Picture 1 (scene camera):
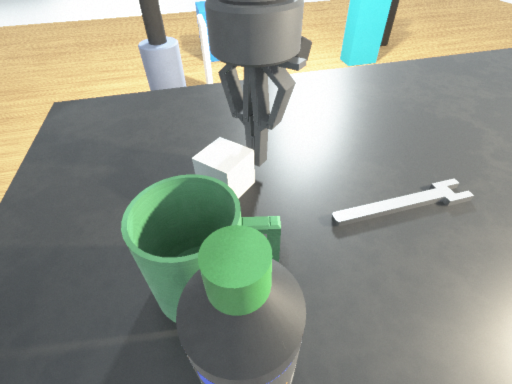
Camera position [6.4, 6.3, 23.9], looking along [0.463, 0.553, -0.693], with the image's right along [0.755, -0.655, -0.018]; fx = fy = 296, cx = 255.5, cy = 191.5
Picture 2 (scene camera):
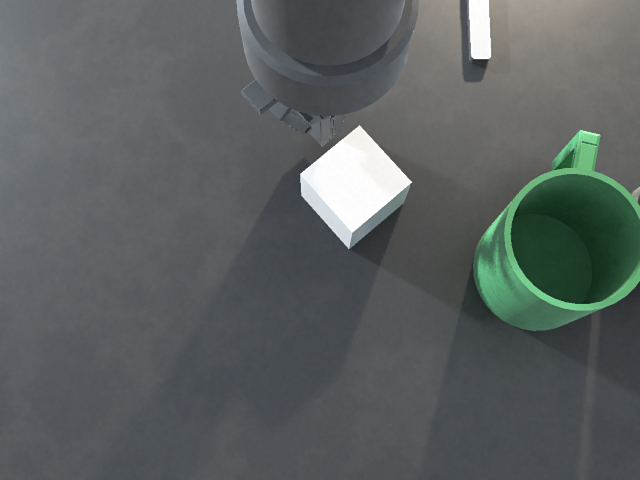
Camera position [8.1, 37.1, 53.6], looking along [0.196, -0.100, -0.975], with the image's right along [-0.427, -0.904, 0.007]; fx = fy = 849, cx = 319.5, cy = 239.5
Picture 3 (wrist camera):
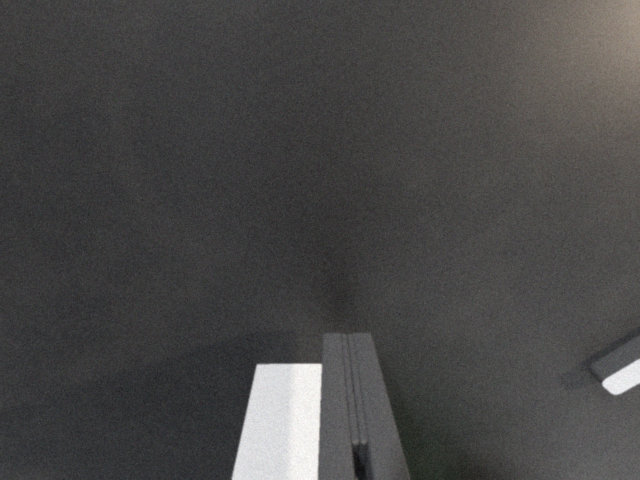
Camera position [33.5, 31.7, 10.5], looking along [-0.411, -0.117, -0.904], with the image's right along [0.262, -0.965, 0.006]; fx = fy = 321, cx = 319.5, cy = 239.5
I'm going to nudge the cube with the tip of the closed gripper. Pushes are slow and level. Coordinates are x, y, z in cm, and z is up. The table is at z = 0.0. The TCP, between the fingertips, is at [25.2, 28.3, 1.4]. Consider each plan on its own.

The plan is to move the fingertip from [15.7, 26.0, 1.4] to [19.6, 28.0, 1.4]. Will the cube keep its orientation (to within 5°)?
Yes.

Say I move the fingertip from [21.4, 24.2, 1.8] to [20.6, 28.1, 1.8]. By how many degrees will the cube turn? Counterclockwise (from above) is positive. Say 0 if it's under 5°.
0

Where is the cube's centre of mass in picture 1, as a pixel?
[225, 170]

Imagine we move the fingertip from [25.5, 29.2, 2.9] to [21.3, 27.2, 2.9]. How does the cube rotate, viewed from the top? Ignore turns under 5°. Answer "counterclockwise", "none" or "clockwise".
clockwise

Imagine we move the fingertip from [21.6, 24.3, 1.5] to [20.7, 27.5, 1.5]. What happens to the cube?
It slides along with almost no turn.

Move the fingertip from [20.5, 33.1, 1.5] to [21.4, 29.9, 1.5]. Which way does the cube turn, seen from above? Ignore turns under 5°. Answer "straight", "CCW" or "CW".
CW

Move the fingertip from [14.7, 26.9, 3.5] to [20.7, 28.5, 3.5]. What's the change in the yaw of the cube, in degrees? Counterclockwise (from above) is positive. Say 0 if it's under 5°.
0

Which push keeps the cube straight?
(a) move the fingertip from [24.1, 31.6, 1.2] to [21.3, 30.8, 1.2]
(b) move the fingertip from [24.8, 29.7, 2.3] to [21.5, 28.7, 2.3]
(b)

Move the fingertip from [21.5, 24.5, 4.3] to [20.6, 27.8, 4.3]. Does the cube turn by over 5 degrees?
No

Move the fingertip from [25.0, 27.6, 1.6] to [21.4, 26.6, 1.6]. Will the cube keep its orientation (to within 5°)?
No
